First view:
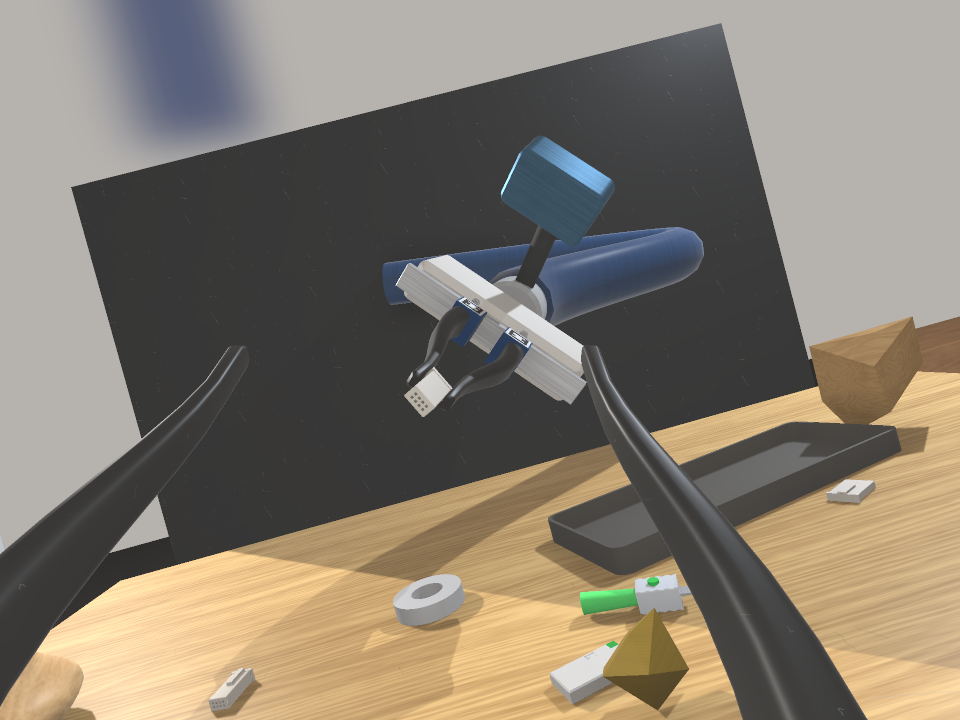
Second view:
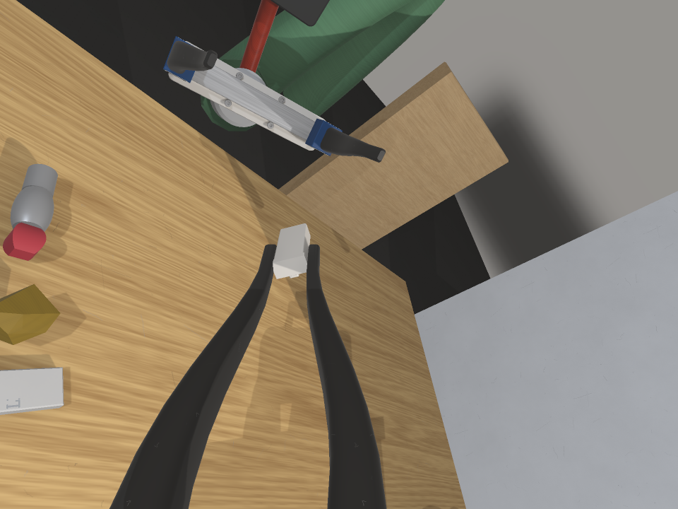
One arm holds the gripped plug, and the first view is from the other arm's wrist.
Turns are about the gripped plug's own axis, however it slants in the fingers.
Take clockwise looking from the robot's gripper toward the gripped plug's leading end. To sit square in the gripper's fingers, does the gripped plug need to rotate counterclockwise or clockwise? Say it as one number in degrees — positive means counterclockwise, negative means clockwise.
-15
